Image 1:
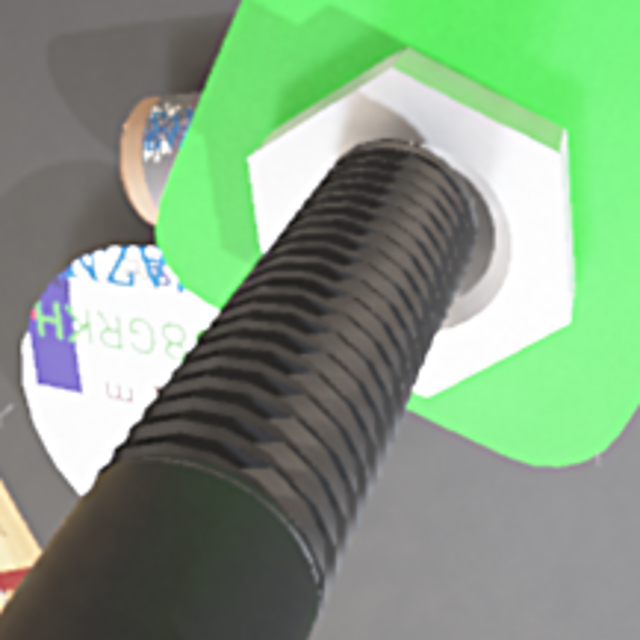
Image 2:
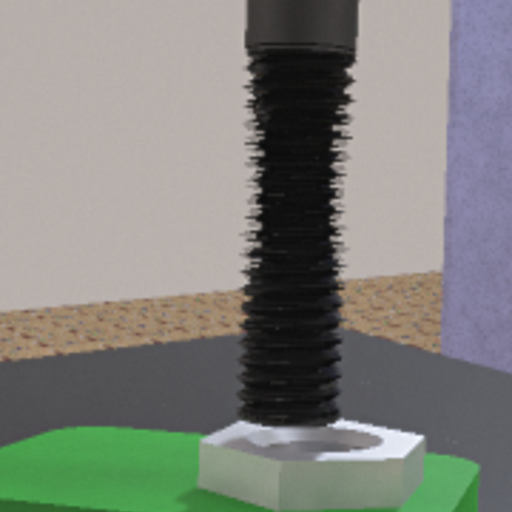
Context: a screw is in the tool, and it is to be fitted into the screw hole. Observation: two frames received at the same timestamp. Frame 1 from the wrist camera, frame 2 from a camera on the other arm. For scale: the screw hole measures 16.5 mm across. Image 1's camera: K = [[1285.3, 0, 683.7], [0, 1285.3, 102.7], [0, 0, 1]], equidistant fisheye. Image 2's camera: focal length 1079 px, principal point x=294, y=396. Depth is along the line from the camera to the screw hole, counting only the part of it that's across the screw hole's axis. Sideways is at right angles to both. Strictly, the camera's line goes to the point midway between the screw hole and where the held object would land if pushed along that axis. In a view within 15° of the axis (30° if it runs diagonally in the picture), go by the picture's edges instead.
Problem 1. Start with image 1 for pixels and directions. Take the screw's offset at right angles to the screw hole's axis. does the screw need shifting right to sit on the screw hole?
yes

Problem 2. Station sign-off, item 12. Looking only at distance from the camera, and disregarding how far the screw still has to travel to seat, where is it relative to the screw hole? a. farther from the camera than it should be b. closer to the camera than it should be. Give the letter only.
b

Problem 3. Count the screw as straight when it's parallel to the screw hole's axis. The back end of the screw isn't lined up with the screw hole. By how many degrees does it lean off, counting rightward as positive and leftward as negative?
-2°

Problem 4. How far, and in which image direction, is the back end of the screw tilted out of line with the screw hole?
2° to the left

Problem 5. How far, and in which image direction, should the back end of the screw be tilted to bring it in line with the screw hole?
2° to the right
